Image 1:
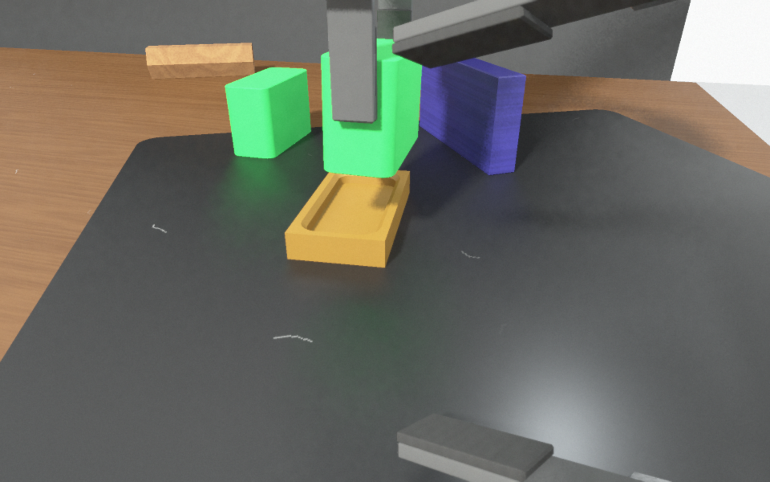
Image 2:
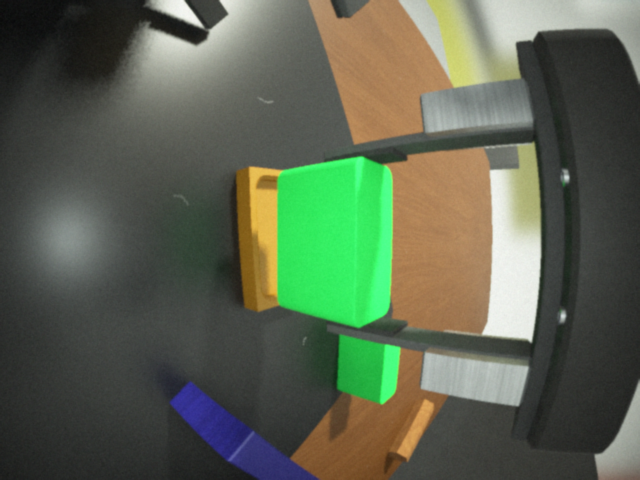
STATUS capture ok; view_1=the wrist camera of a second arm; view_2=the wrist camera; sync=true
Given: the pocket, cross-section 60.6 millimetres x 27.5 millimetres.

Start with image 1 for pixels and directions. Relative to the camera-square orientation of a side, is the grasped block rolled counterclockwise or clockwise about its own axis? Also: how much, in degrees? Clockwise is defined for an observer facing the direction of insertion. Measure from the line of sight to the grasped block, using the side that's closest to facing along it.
13.1° clockwise

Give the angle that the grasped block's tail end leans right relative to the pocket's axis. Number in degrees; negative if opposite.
1.8

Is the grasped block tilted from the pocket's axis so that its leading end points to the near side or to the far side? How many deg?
1.4° to the near side

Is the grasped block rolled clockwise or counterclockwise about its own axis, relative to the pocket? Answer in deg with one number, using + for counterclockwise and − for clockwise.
-2.8

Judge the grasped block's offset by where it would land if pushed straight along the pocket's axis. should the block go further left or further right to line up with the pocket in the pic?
further left

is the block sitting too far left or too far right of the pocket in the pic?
too far right

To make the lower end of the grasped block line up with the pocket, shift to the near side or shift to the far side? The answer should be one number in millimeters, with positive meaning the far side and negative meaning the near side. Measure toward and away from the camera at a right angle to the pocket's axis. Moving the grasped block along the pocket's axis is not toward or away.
2

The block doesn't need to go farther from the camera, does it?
Yes, it does.
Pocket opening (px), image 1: [355, 198]
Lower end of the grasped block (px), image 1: [375, 151]
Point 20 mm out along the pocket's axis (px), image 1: [353, 153]
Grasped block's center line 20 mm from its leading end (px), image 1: [376, 101]
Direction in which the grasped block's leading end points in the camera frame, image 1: [-0.03, 0.89, 0.46]
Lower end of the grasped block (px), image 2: [298, 239]
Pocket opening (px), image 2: [281, 237]
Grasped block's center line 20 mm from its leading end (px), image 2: [333, 240]
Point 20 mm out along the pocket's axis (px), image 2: [309, 237]
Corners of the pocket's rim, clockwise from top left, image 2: [258, 177], [296, 181], [302, 288], [265, 299]
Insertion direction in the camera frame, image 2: [-0.77, -0.01, 0.63]
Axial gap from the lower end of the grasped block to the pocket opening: 21 mm
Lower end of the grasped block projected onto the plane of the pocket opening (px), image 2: [268, 238]
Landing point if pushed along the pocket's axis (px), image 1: [375, 199]

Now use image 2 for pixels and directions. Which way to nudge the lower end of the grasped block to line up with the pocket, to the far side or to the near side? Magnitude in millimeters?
9 mm to the far side
